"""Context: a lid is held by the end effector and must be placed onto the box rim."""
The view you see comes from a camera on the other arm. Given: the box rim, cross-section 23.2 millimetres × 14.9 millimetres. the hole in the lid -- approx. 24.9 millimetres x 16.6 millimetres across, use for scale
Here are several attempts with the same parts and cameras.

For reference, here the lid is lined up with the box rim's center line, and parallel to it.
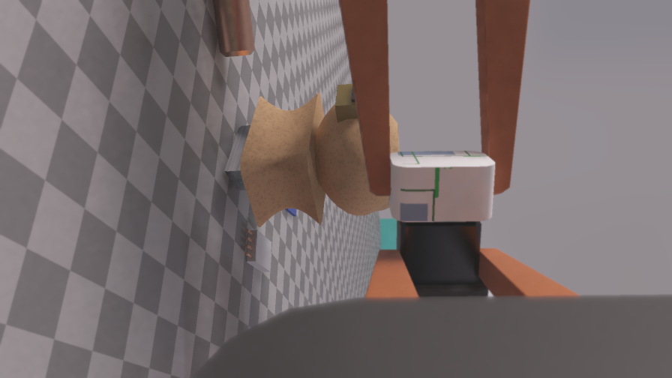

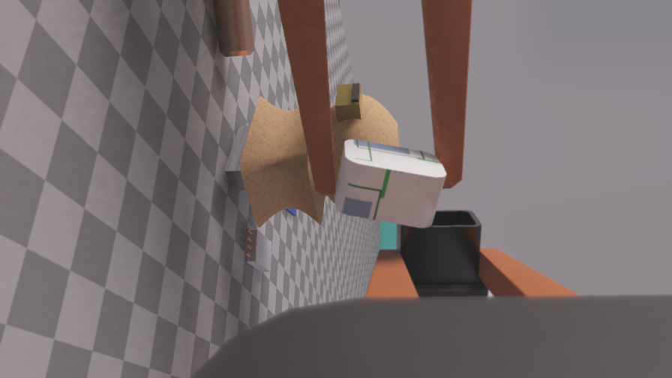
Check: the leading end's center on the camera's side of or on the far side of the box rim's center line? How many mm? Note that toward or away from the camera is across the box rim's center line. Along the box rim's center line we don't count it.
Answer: 2.3 mm to the camera's side
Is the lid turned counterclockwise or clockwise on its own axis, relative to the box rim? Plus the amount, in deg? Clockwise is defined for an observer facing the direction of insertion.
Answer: 1° counterclockwise

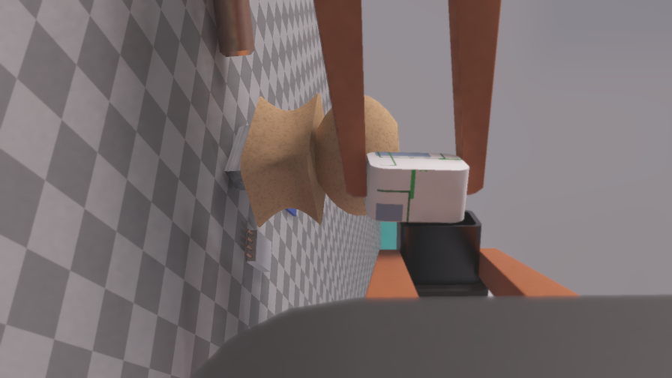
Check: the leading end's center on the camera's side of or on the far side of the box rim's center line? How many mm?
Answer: 3.0 mm to the far side
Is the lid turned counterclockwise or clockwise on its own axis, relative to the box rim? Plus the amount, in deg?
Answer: 2° counterclockwise

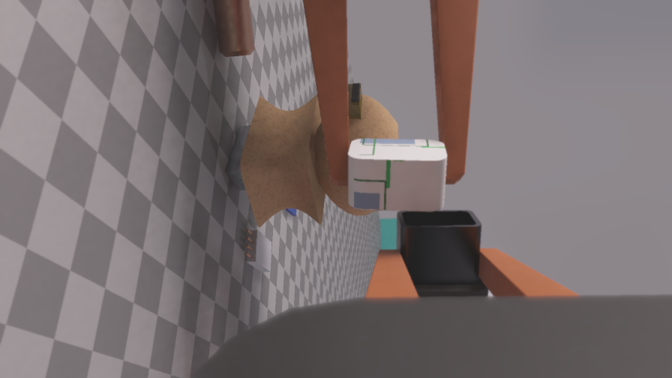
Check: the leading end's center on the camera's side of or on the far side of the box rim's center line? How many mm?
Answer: 6.1 mm to the far side
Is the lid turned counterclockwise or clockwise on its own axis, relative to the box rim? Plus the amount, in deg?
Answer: 5° clockwise

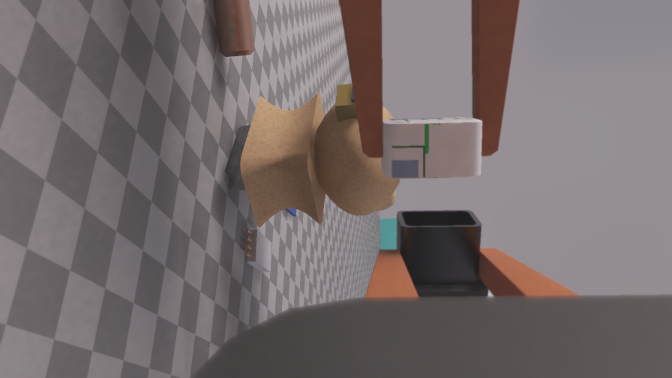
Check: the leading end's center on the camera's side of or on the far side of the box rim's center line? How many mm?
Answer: 8.2 mm to the far side
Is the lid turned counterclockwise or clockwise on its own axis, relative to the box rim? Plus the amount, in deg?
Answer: 0°

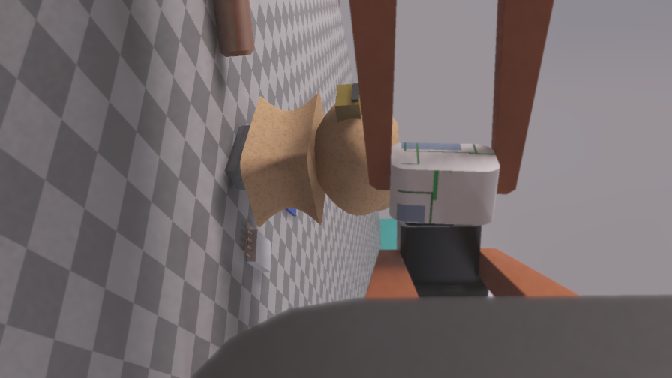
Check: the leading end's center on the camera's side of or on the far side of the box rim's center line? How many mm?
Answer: 4.6 mm to the camera's side
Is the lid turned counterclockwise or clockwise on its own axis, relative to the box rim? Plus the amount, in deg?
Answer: 6° clockwise

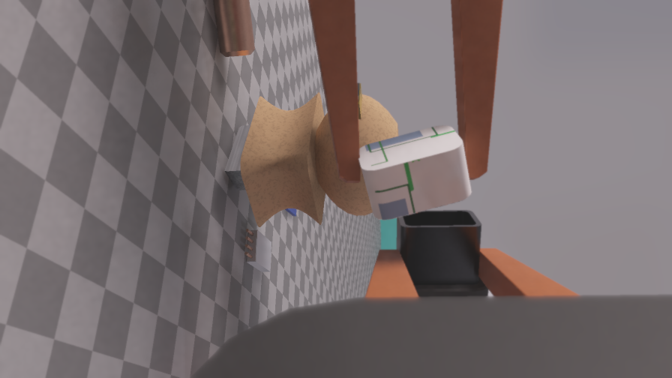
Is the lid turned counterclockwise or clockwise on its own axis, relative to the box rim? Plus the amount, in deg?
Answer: 3° counterclockwise

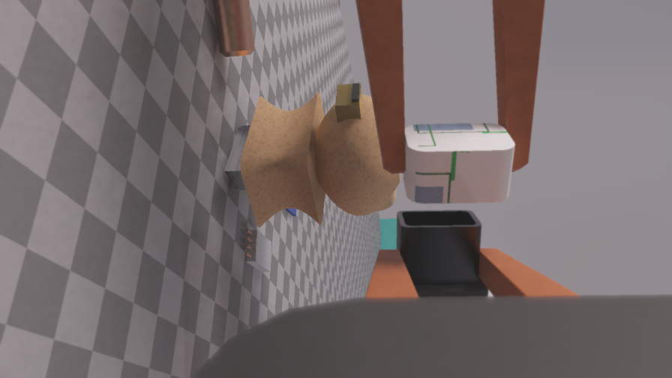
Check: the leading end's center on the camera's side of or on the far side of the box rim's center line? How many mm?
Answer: 0.1 mm to the camera's side
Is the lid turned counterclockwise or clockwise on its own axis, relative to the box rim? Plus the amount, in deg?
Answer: 1° clockwise
